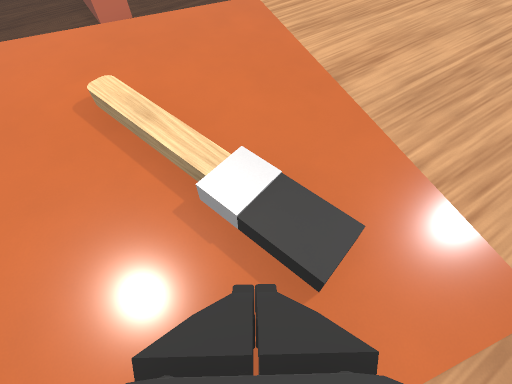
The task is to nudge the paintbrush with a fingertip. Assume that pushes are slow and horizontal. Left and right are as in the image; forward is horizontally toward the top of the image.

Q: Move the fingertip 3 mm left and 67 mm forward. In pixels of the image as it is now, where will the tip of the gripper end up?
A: (249, 162)

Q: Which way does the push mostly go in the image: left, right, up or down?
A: up

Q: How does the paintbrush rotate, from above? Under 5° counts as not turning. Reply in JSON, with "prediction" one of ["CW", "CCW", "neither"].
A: {"prediction": "CCW"}
